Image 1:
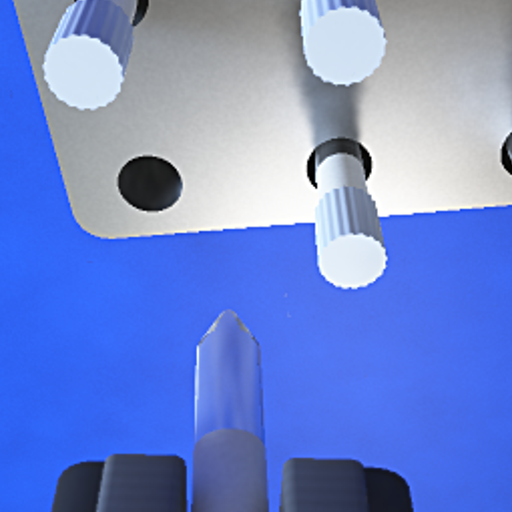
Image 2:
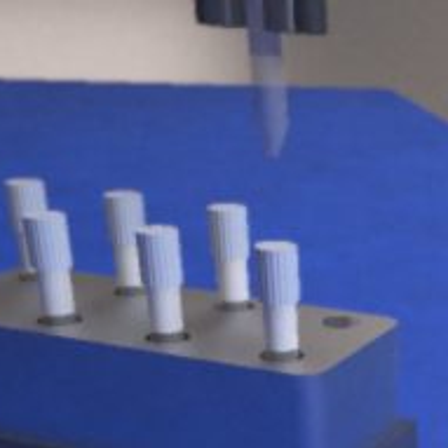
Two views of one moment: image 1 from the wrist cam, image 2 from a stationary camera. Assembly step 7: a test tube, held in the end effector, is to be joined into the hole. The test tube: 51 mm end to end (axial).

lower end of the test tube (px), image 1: [228, 315]
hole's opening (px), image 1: [150, 184]
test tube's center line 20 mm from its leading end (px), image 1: [229, 420]
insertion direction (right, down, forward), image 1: [0.01, -0.64, 0.77]
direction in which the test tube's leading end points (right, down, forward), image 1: [-0.02, -0.64, 0.76]
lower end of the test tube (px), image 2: [273, 156]
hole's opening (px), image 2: [339, 322]
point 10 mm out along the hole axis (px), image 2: [338, 288]
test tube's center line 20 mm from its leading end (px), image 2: [267, 76]
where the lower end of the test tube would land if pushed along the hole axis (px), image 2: [282, 318]
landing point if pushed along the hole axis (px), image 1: [234, 154]
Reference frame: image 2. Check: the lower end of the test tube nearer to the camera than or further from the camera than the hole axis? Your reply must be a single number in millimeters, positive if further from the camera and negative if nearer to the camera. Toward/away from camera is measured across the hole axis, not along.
+4
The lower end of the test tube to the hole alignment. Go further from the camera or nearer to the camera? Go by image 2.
nearer
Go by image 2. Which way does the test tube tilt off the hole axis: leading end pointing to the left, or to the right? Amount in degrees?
right, 1.4°
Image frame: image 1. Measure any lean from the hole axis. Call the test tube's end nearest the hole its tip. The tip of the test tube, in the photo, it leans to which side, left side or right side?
left
